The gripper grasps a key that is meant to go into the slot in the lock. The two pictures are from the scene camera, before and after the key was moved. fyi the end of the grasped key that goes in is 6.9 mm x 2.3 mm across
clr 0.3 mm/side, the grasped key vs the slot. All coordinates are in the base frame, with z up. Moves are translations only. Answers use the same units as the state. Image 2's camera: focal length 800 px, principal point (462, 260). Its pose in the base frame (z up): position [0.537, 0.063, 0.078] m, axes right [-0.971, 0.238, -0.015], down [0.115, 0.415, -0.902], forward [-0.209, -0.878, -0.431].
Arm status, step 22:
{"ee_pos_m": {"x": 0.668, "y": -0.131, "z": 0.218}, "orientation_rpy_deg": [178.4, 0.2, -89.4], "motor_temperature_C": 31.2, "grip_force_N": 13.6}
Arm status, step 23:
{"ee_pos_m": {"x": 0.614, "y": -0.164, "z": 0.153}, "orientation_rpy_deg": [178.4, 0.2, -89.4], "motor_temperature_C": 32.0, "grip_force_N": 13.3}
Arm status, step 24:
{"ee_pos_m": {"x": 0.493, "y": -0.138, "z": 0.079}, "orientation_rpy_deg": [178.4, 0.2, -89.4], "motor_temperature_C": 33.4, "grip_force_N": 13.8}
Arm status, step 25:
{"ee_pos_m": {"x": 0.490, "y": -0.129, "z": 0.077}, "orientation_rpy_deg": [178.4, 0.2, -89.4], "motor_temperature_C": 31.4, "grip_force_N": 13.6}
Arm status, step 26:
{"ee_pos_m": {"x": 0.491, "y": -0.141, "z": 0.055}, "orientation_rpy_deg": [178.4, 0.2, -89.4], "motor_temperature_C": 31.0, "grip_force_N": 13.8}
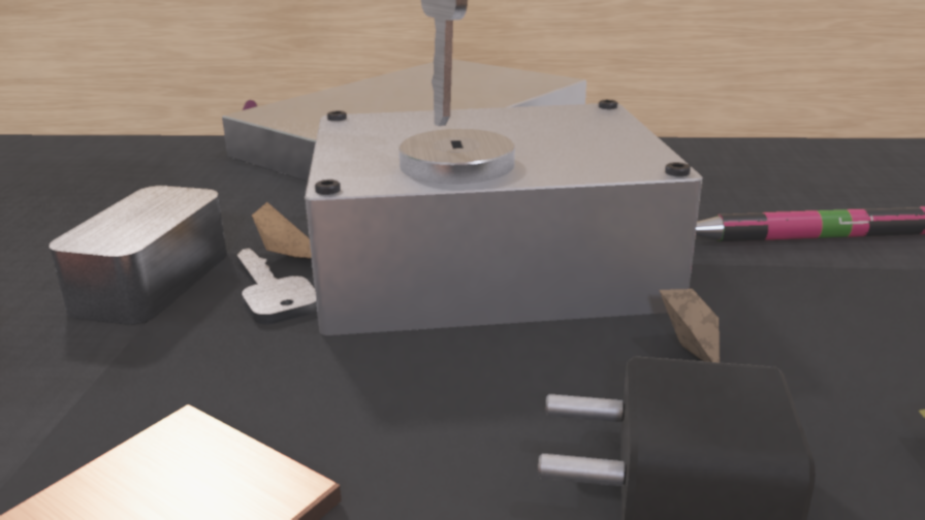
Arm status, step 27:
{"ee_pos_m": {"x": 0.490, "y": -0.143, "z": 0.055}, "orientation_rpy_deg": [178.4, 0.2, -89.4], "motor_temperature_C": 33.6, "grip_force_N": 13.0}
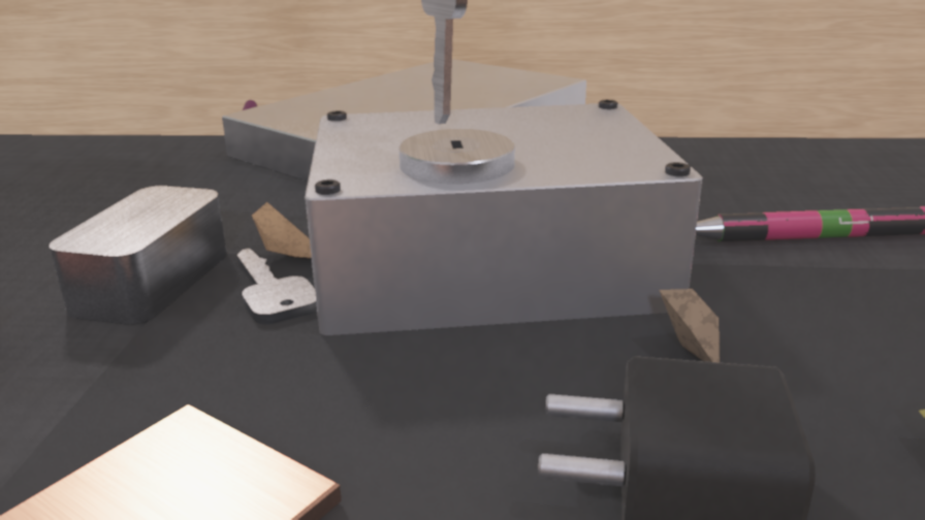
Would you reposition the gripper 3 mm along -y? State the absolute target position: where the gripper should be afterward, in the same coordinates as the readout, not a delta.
{"x": 0.490, "y": -0.146, "z": 0.055}
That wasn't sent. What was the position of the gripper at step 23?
{"x": 0.614, "y": -0.164, "z": 0.153}
